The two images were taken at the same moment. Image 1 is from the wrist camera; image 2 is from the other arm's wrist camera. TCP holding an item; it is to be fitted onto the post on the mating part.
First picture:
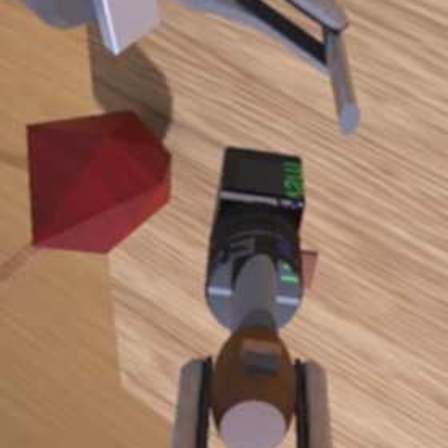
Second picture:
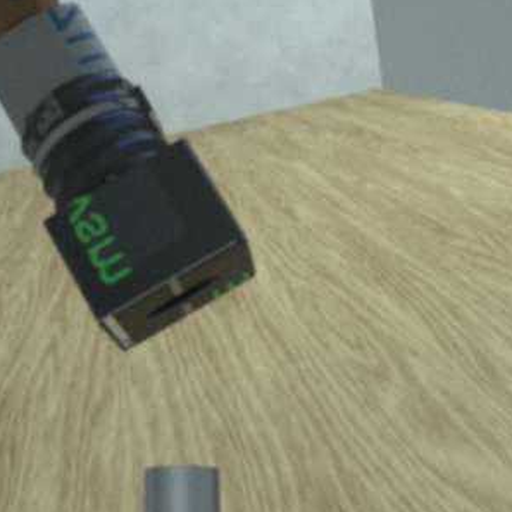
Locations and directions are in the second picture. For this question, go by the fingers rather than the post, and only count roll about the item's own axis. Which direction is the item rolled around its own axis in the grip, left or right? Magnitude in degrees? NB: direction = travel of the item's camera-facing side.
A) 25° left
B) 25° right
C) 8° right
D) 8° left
D

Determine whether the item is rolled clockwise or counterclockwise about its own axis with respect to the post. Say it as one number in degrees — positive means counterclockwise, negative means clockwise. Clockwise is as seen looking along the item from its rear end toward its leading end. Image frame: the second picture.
-12

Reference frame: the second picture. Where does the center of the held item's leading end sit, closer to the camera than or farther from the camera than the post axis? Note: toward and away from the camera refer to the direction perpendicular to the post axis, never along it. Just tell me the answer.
closer

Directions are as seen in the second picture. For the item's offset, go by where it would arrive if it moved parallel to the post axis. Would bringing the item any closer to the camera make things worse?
Yes

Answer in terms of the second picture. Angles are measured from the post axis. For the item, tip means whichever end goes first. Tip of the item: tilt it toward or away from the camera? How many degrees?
Toward, 6°

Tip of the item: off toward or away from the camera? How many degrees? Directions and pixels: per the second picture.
Away, 6°

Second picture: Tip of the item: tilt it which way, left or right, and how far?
28° to the left

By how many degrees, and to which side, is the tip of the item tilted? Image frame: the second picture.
28° to the right
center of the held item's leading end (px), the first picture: (255, 198)
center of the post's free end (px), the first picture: (349, 119)
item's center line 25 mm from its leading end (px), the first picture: (254, 276)
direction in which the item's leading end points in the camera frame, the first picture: [0.00, -0.46, 0.89]
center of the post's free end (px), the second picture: (182, 469)
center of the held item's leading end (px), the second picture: (182, 299)
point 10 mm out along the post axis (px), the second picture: (181, 402)
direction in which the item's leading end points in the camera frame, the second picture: [0.47, 0.84, -0.25]
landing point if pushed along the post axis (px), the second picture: (182, 417)
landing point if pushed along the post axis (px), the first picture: (246, 130)
